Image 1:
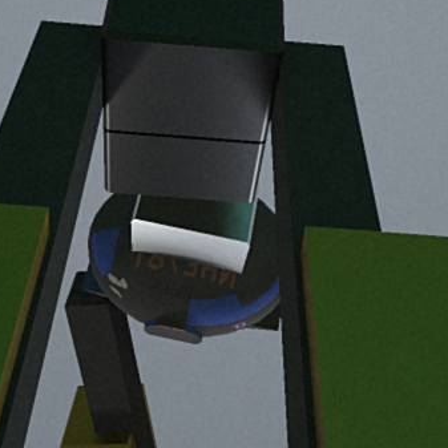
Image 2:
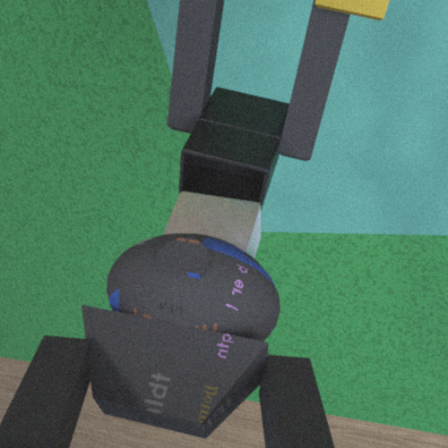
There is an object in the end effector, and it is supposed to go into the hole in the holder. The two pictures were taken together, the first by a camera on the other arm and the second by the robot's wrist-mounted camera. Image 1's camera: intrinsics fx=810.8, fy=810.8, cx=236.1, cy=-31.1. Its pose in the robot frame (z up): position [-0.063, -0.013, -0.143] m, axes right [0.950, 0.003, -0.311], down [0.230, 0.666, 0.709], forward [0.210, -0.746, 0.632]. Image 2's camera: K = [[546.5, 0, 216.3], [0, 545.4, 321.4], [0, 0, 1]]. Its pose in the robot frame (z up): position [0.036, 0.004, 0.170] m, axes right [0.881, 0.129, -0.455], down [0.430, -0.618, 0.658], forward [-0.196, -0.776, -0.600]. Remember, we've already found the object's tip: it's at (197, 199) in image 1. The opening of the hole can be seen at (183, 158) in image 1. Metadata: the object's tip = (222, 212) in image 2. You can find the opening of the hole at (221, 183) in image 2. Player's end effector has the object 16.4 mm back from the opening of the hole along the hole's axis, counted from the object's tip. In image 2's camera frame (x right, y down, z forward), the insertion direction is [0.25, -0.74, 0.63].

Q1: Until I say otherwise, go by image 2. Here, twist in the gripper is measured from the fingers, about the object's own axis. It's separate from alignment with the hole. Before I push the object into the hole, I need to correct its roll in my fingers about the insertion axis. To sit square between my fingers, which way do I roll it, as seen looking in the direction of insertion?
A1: Clockwise
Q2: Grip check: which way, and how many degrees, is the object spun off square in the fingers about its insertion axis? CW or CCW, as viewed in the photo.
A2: CCW 10.4°
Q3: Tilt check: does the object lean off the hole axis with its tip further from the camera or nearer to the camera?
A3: Nearer
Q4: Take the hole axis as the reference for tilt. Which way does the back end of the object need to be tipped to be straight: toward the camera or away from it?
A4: The back end needs to be tipped toward the camera.
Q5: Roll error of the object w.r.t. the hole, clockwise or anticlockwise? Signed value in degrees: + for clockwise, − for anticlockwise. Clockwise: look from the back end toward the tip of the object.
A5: -7.7
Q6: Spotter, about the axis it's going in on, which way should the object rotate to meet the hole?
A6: Clockwise
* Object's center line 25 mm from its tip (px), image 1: (192, 235)
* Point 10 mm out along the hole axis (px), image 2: (215, 199)
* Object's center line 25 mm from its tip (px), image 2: (203, 267)
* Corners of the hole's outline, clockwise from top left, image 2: (184, 153), (265, 172), (257, 212), (181, 193)
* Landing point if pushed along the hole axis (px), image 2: (232, 186)
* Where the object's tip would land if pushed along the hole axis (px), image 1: (201, 160)
